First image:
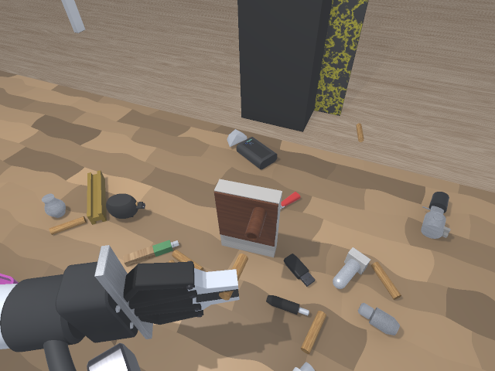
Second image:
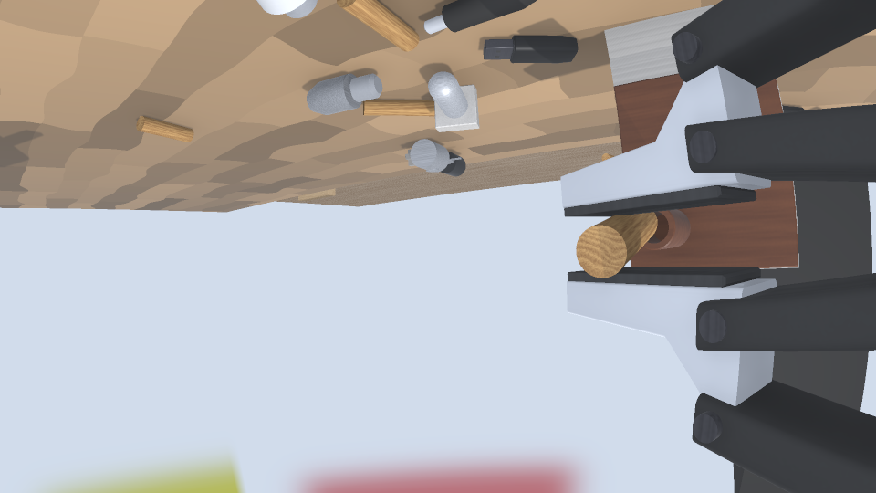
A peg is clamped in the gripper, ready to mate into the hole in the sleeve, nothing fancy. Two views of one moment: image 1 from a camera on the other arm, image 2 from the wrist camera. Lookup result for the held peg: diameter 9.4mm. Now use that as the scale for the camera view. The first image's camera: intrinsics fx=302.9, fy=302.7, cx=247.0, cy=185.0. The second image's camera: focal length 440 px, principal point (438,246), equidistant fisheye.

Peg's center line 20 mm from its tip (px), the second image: (625,233)
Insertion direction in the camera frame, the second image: [0.67, -0.03, 0.75]
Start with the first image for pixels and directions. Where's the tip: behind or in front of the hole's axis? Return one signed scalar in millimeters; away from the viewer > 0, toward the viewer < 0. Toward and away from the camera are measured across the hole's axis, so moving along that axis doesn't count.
1.1
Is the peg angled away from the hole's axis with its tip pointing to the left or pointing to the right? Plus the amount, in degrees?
7° right
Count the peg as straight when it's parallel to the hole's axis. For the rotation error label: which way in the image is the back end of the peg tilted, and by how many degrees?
Left, 7°
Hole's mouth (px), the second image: (653,227)
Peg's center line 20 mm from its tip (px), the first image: (234,274)
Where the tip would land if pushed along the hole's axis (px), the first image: (249,236)
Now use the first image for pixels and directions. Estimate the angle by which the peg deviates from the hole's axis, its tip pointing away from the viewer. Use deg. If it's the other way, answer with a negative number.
8
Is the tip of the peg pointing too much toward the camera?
No
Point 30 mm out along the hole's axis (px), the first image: (243,264)
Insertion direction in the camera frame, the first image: [0.27, -0.70, 0.66]
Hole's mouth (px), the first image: (251,236)
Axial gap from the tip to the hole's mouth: 22.6 mm
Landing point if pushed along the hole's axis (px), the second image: (659,224)
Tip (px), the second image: (640,222)
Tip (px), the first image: (243,257)
